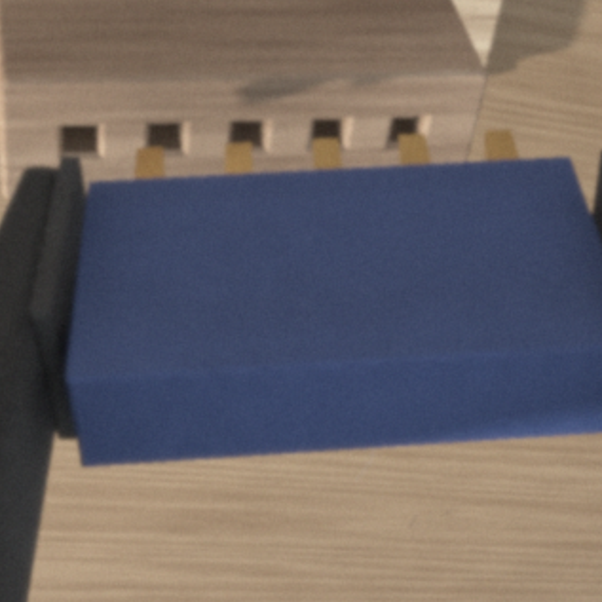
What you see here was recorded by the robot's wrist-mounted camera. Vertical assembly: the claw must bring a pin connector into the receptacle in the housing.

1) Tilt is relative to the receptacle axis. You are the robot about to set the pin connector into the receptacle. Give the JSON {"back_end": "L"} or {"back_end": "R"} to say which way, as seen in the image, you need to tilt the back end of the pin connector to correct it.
{"back_end": "R"}
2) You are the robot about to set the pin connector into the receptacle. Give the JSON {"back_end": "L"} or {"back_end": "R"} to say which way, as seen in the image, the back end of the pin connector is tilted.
{"back_end": "L"}
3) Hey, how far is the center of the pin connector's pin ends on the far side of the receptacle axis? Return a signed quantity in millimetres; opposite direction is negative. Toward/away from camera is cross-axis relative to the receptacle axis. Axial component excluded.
-2.1
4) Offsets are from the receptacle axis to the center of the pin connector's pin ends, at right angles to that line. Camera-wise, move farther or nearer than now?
Farther
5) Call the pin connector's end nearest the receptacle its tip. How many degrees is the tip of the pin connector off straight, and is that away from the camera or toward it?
9°, away from the camera
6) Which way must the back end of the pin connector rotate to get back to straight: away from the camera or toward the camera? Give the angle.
Away from the camera, 9°
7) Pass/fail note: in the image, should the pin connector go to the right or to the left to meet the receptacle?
To the left
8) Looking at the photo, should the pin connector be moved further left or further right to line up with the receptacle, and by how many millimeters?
Further left, 6.6 mm
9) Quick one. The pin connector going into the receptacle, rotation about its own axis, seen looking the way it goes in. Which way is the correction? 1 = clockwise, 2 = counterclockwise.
1
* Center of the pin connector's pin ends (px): [325, 149]
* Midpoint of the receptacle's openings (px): [249, 137]
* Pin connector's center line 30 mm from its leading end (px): [352, 368]
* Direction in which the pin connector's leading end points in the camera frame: [-0.09, -0.60, 0.80]
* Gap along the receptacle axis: 7.1 mm
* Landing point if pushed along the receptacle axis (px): [310, 102]
